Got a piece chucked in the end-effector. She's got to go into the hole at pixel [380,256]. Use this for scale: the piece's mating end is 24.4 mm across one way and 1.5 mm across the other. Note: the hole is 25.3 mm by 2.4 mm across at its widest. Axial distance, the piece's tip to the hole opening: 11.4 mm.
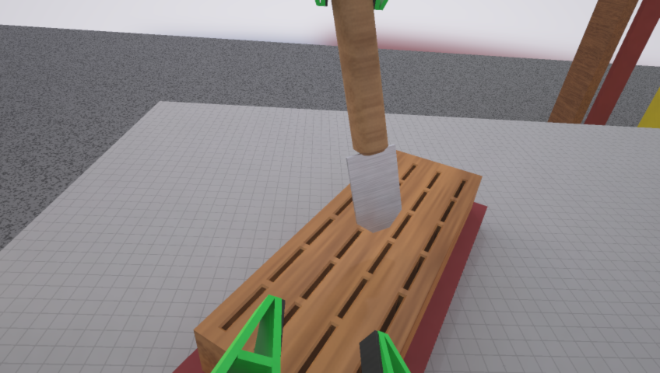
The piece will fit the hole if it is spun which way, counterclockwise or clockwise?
counterclockwise
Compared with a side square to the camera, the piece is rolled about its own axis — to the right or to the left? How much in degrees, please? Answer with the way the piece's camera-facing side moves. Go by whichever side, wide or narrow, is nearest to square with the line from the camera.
23° right
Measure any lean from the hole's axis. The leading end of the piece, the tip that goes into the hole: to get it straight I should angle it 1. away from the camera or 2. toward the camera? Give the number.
1
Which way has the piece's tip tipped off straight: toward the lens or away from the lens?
Toward the lens, by 6°.
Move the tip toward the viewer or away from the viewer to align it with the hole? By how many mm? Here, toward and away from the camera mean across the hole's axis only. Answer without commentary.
6.6 mm toward
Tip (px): x=381, y=229
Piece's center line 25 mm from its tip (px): x=375, y=184
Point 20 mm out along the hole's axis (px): x=386, y=225
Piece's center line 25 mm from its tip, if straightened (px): x=388, y=188
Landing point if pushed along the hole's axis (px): x=377, y=246
